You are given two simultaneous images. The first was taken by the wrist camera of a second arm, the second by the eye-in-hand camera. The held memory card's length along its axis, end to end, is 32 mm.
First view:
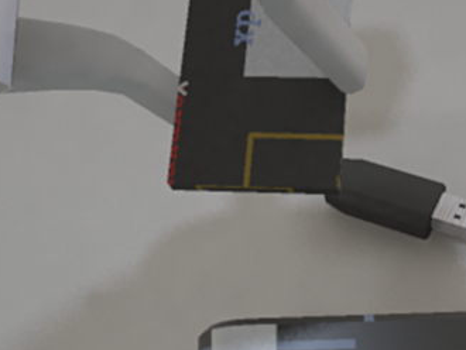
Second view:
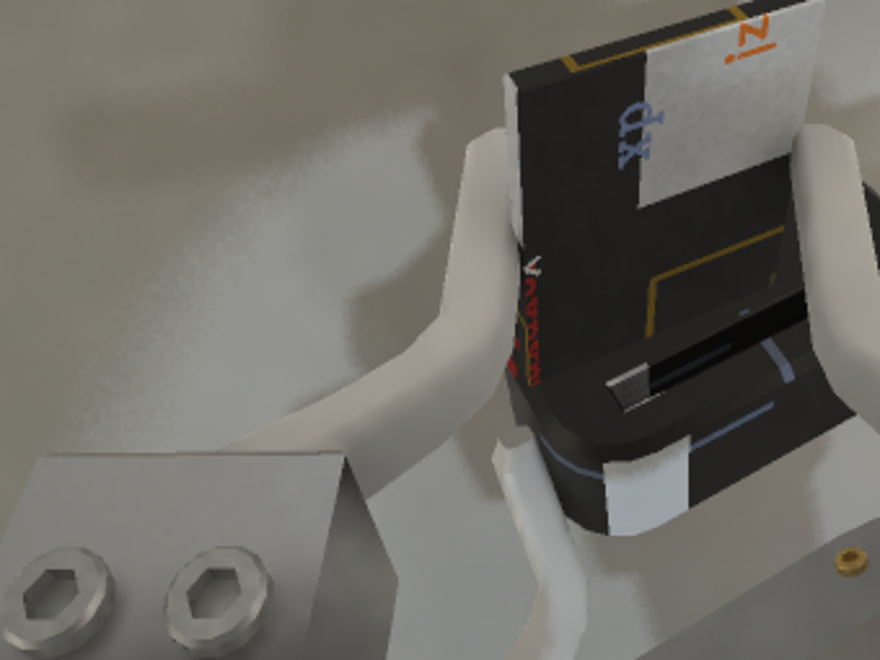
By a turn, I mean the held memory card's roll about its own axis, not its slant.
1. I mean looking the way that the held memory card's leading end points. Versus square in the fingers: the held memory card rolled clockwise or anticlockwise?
anticlockwise
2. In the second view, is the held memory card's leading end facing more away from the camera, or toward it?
away
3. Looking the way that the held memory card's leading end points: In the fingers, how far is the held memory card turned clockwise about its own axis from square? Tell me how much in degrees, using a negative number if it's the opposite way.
-29
